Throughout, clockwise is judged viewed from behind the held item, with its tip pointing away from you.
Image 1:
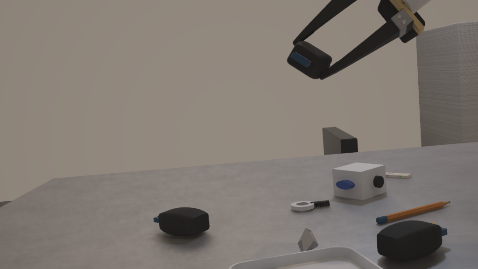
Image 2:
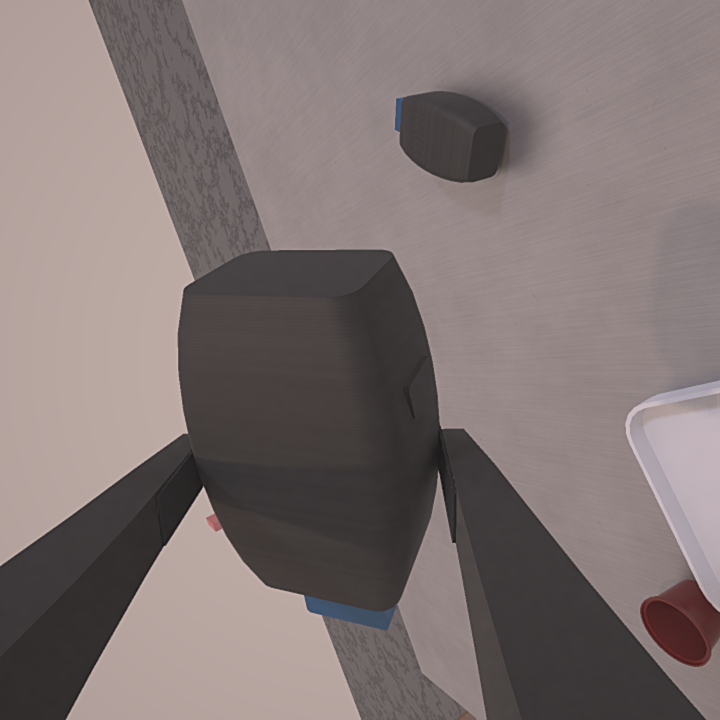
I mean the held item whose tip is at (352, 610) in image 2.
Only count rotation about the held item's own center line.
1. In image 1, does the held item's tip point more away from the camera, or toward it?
Toward
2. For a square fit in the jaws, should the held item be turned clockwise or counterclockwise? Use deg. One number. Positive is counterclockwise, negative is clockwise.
19
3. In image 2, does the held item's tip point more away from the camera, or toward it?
Away
